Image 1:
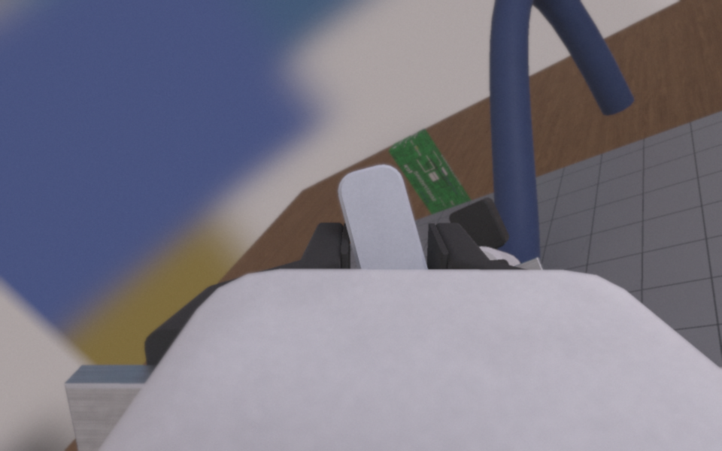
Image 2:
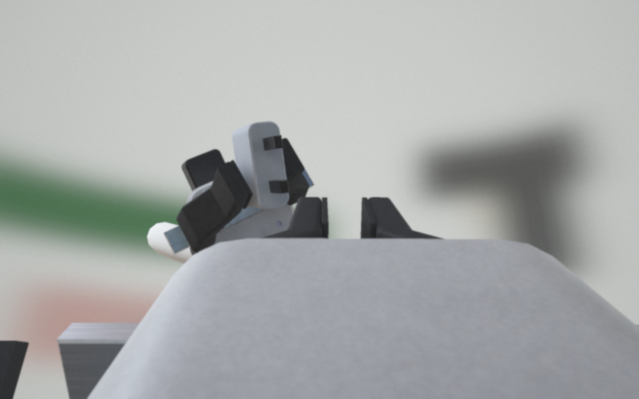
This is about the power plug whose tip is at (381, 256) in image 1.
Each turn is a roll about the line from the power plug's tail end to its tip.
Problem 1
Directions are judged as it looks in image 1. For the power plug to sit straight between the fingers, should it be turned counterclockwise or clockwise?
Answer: Clockwise
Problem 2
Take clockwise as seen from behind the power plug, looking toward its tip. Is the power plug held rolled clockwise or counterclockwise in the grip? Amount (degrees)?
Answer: 15 degrees counterclockwise
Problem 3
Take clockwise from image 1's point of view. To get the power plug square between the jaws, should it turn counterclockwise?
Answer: No
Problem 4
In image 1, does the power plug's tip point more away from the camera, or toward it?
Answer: Away
